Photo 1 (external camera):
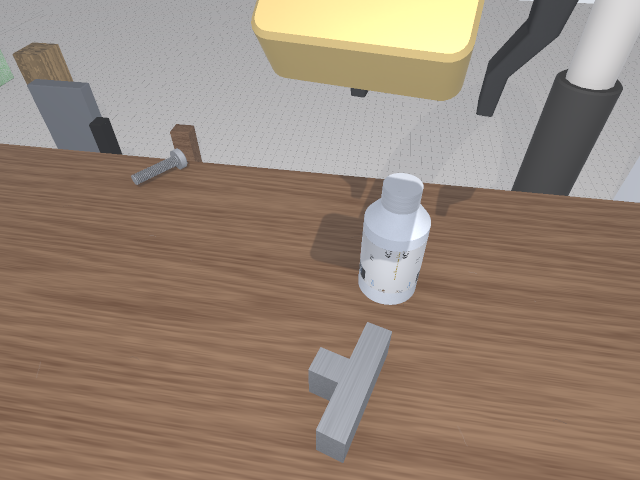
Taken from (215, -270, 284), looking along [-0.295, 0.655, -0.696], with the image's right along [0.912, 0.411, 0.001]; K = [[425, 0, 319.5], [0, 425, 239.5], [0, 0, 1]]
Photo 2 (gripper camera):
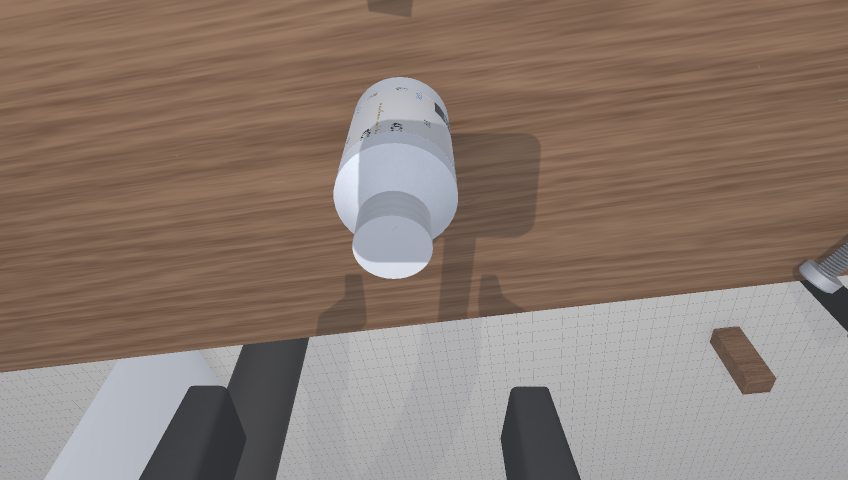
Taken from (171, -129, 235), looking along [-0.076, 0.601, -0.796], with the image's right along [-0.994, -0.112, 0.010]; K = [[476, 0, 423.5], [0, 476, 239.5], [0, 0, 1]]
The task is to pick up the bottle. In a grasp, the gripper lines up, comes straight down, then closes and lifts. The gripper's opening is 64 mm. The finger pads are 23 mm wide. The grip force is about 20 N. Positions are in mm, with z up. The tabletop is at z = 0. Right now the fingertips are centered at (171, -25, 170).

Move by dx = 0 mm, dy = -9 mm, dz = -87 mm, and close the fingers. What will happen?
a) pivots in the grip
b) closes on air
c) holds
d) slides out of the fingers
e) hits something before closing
c

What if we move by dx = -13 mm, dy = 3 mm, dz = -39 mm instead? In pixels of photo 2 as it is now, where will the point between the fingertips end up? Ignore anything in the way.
(423, 312)

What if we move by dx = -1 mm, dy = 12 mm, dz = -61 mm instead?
(387, 280)

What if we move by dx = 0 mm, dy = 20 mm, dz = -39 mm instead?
(378, 345)

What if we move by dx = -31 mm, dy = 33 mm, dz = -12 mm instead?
(470, 445)

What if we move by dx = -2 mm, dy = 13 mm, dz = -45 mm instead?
(387, 316)

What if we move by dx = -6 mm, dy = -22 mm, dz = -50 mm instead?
(408, 222)

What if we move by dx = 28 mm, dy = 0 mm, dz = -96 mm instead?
(319, 193)
